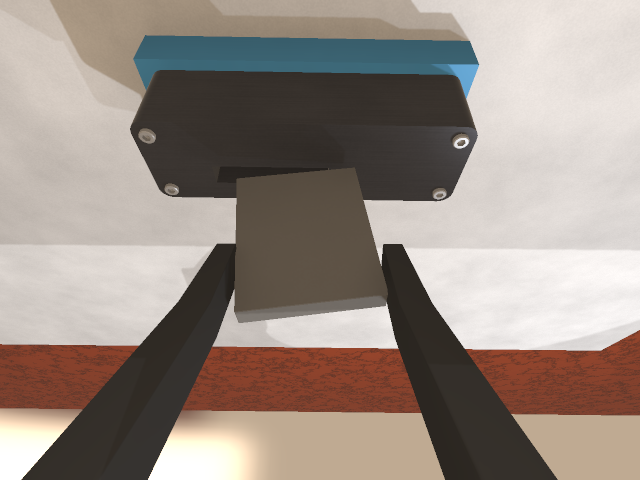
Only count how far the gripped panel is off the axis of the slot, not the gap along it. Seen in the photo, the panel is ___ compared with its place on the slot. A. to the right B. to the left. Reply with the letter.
A
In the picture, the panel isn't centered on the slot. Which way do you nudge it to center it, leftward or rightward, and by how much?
Leftward, 9.4 mm
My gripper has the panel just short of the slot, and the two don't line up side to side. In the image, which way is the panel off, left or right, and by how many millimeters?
Right, 9.4 mm
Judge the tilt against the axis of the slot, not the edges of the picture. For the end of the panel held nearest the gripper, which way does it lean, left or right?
right
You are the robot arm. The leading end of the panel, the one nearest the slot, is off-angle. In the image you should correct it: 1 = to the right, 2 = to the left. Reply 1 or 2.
1
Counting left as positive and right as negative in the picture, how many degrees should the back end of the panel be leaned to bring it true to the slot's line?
7°
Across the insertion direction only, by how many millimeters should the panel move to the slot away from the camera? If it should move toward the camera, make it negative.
+7.7 mm
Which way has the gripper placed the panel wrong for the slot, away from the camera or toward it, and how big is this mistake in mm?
Toward the camera, 7.7 mm.
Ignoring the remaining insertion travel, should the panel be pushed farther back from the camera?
Yes.
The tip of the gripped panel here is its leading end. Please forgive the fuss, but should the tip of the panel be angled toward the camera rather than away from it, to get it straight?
Yes
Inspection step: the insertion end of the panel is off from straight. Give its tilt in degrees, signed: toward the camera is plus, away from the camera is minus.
-5°
